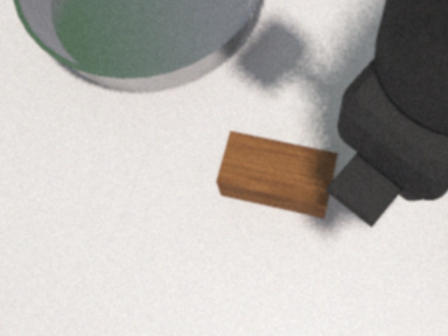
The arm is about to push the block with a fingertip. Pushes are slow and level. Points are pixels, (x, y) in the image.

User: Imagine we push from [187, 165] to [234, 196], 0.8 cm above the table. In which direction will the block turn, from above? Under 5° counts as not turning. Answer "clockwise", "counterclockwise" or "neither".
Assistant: counterclockwise

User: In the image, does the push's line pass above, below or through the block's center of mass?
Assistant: Below it

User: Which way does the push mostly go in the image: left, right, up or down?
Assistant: right
